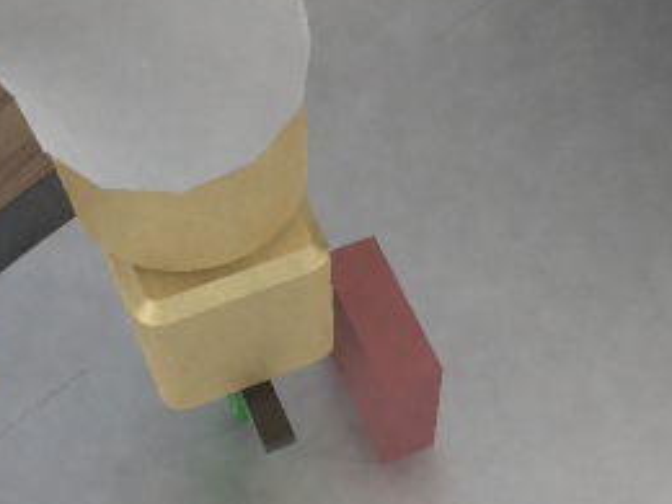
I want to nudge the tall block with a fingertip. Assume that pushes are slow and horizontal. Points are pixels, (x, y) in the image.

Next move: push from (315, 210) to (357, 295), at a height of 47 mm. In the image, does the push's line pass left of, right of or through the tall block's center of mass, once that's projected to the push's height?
Through it

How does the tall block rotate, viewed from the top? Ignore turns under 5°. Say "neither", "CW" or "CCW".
neither
